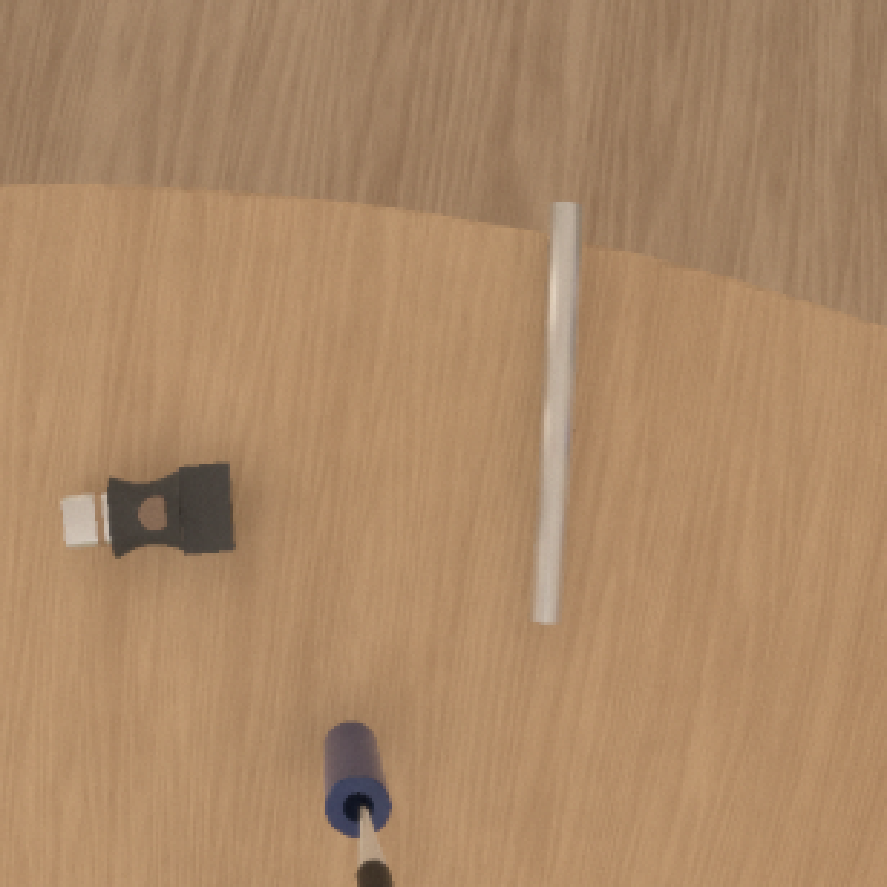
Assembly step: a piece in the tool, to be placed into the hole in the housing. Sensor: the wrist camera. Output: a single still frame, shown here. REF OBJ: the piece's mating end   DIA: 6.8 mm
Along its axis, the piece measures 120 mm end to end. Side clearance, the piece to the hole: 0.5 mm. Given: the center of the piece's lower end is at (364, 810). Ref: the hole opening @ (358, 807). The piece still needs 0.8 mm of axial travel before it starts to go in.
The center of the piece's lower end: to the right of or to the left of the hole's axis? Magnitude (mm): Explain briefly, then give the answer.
Tip at (364, 810), hole at (358, 807)
Gap along the axis ≈ 0.8 mm
Pushed straight in, it lands at (363, 808)
Its miss has a component of 5.4 px to the right
Scale that way ≈ 4.05 px/mm
Offset = 5.4 / 4.05 = 1.3 mm
=> 1.3 mm right
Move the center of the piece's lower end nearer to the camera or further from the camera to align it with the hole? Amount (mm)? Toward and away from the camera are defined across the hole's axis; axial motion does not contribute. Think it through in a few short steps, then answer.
Tip at (364, 810), hole at (358, 807)
Gap along the axis ≈ 0.8 mm
Pushed straight in, it lands at (363, 808)
Its miss has a component of 2.1 px further from the camera
Scale that way ≈ 3.83 px/mm
Offset = 2.1 / 3.83 = 0.5 mm
=> 0.5 mm nearer
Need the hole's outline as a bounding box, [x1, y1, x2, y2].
[342, 792, 374, 822]
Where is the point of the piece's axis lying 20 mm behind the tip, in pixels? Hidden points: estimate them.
(368, 838)
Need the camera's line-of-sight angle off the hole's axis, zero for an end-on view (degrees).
19
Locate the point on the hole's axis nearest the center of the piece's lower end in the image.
(358, 808)
